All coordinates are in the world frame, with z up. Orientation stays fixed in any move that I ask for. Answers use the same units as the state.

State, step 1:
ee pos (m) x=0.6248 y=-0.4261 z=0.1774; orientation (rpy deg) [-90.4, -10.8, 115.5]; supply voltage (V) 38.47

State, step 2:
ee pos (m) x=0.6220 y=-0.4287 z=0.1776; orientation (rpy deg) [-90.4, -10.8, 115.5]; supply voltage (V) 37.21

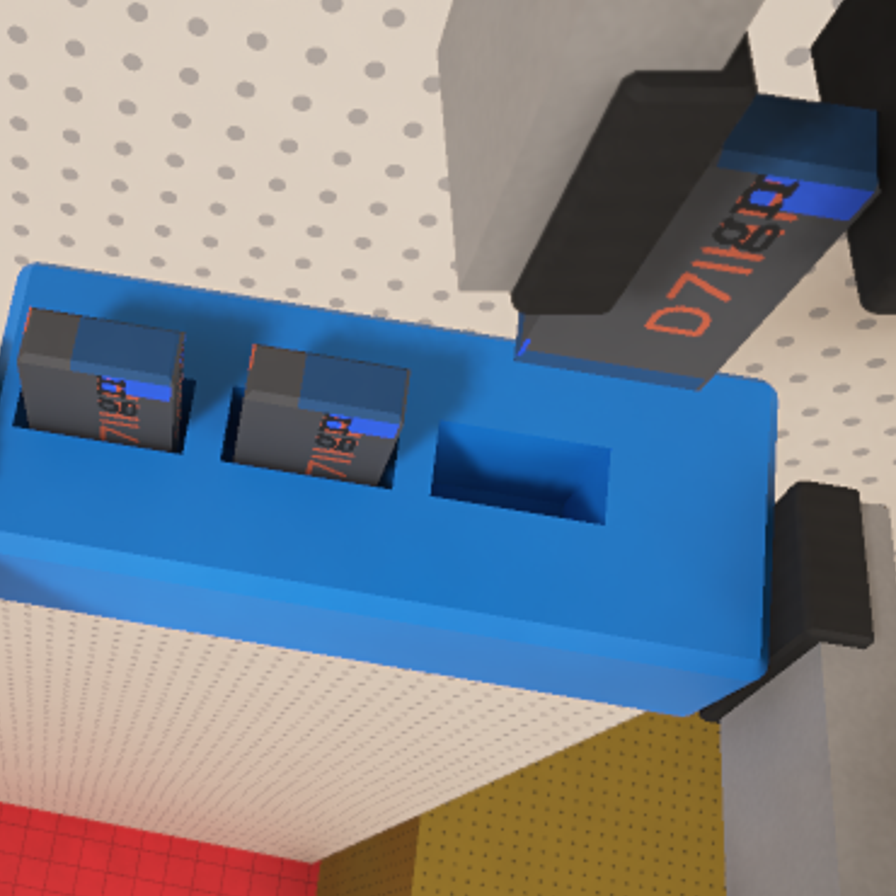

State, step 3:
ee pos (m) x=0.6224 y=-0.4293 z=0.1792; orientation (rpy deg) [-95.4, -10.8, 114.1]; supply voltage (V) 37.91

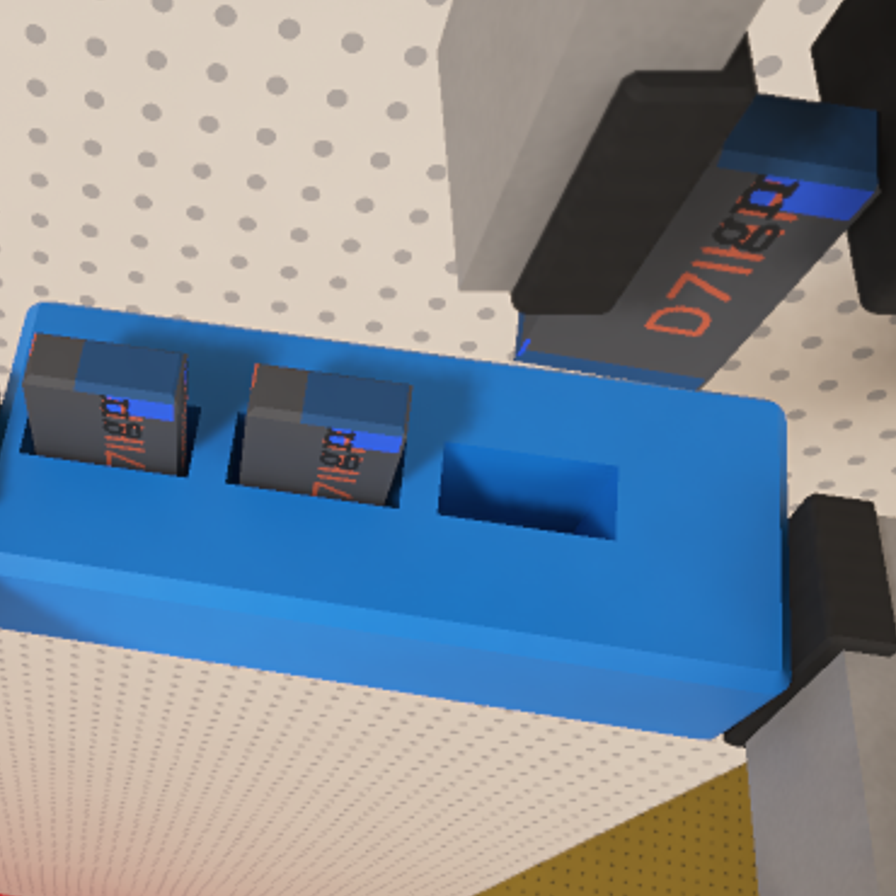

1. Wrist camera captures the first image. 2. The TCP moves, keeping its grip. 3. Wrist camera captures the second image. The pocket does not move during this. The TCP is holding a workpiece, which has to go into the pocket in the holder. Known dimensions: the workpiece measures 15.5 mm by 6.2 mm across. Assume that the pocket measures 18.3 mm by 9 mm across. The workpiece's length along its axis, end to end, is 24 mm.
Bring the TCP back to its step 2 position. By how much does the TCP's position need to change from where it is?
x=-0.0004 y=0.0006 z=-0.0016
